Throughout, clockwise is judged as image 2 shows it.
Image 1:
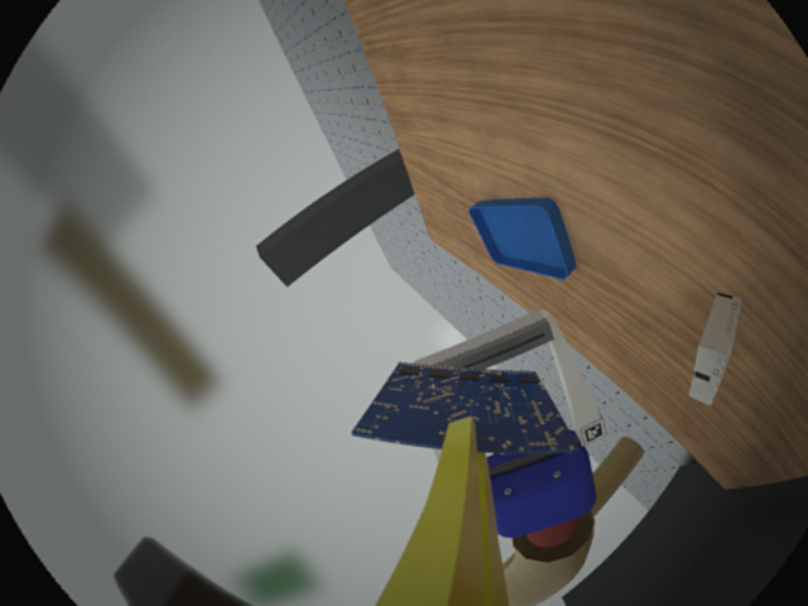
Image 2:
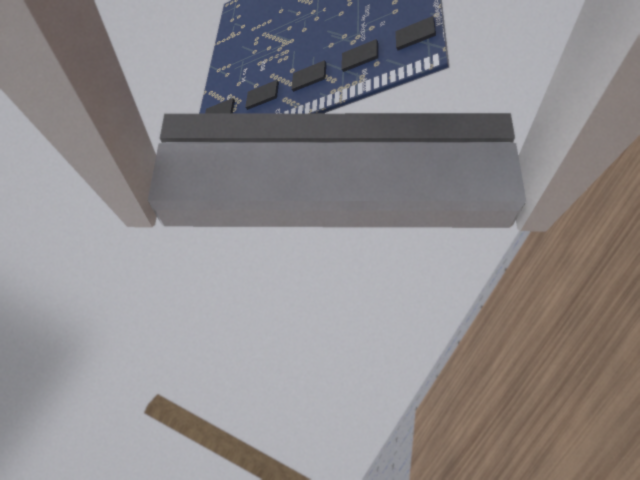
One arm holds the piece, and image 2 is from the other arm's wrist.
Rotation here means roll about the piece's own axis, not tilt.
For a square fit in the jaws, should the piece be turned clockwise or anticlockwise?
Clockwise
